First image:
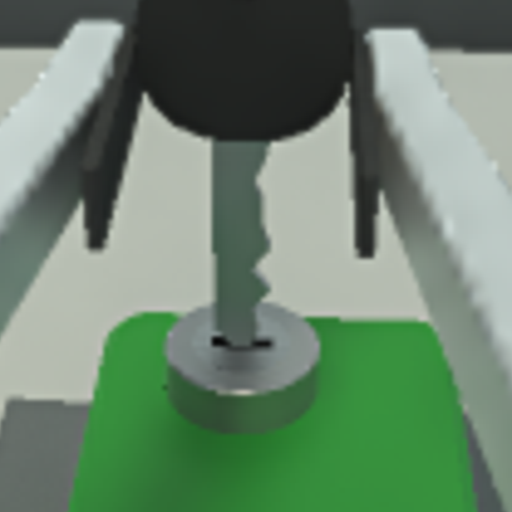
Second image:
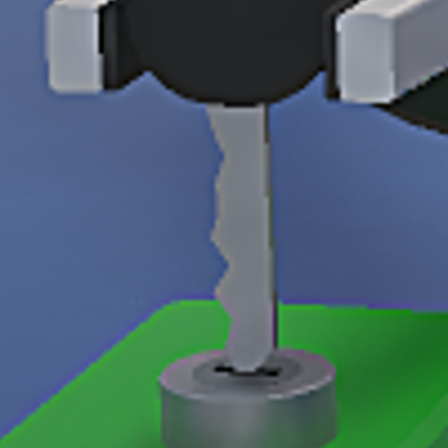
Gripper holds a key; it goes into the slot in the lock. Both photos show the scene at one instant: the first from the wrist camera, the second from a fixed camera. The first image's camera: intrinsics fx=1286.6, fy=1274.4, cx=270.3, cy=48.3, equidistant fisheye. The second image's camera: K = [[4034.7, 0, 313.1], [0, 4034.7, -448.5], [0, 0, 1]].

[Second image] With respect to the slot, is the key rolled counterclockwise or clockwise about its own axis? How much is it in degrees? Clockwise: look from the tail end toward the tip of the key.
Hard to tell from this view: probably between 15 degrees clockwise and 17 degrees counterclockwise. A closer look or another angle would help.
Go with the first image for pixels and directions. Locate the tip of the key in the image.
(242, 342)
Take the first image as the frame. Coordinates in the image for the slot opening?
(242, 342)
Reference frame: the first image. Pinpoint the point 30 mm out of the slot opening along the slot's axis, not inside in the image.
(242, 163)
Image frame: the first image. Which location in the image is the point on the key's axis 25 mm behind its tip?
(243, 195)
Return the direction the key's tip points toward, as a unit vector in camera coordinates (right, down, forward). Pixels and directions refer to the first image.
[-0.01, 0.91, 0.42]
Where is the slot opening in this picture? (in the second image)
(247, 371)
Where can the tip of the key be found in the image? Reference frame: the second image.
(247, 369)
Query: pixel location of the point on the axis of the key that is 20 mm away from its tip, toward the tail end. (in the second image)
(240, 213)
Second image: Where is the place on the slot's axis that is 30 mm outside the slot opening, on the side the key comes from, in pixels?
(237, 136)
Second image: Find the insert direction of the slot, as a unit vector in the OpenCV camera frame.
[0.04, 0.99, 0.10]
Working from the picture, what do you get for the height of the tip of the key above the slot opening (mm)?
0
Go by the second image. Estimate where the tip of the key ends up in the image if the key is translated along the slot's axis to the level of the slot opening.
(247, 370)
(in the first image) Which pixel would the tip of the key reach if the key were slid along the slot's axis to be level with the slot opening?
(242, 343)
